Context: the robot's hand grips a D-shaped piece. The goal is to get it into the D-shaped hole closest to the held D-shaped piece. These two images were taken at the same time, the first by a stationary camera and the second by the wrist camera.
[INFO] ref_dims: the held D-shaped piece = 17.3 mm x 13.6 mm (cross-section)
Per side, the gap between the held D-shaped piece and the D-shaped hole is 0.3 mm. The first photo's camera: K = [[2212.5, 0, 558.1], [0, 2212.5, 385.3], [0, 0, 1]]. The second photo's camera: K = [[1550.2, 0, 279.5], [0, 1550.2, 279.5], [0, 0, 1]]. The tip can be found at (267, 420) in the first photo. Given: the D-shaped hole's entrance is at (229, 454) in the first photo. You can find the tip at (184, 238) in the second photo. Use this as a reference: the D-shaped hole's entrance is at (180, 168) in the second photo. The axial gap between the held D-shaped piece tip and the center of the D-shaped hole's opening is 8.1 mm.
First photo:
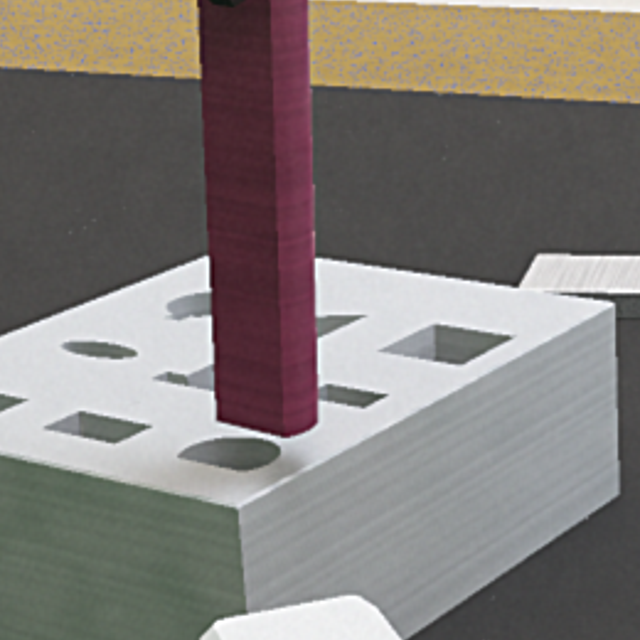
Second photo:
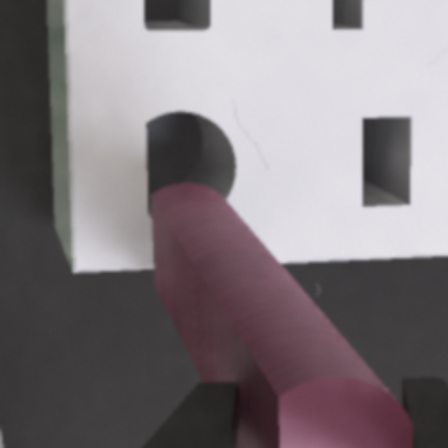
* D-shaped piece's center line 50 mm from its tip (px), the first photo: (257, 130)
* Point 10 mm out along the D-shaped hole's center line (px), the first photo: (224, 400)
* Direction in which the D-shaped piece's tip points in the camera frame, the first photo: [-0.01, 0.93, 0.36]
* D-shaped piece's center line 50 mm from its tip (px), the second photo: (245, 332)
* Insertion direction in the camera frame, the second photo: [-0.20, -0.20, 0.96]
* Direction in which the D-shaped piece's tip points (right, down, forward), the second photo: [-0.21, -0.25, 0.95]
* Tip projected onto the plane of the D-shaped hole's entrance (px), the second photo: (177, 229)
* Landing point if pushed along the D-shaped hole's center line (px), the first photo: (271, 465)
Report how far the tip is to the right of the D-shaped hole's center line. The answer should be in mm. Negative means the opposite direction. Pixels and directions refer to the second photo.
-1
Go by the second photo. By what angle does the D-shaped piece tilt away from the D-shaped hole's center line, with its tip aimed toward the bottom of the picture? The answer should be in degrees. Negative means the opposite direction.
-3
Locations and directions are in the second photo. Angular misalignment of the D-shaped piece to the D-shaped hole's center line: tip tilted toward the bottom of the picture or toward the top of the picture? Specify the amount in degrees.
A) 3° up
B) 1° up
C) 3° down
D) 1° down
A
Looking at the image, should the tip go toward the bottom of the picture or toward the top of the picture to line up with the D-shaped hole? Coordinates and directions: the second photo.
Up
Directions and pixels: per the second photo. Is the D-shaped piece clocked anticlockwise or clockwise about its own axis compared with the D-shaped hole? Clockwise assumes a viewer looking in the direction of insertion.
Anticlockwise
